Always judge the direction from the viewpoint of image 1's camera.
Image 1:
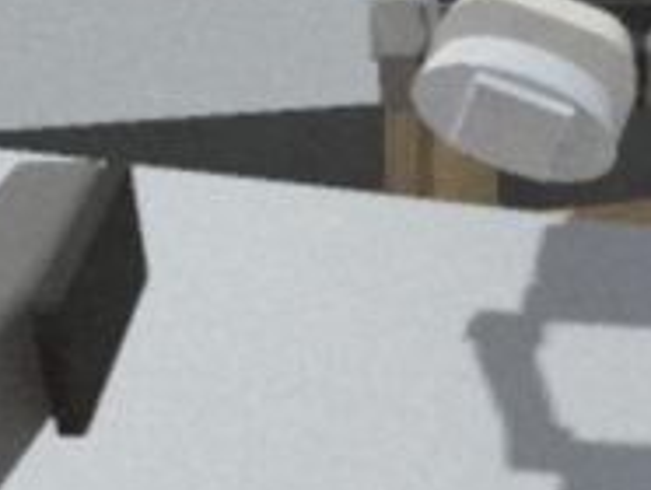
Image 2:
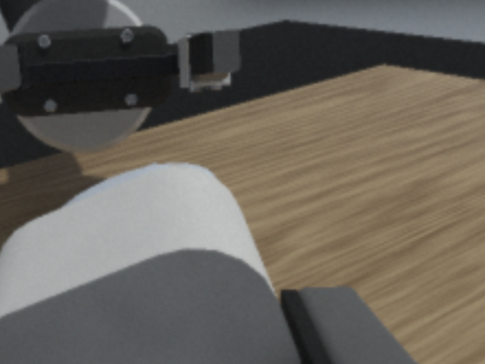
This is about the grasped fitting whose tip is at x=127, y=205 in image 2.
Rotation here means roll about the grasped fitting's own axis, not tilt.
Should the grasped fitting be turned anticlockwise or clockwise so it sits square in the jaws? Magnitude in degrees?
anticlockwise, 22°
